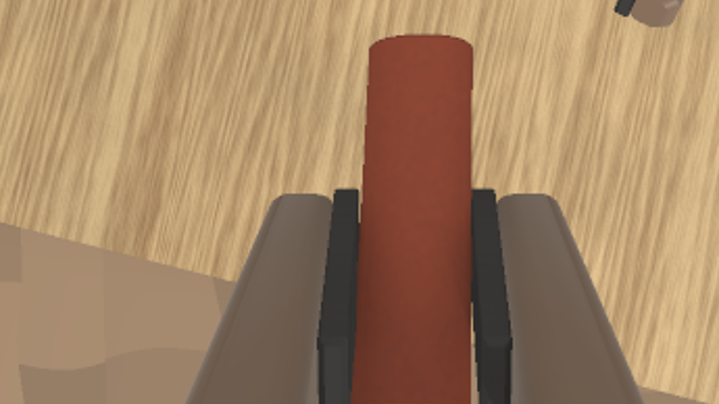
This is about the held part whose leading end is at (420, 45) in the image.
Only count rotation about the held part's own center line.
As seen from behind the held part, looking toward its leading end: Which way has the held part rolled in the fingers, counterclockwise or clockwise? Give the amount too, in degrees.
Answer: counterclockwise, 9°
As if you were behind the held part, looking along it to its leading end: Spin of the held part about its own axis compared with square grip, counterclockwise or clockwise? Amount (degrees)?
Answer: counterclockwise, 9°
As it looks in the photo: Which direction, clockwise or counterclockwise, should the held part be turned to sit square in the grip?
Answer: clockwise
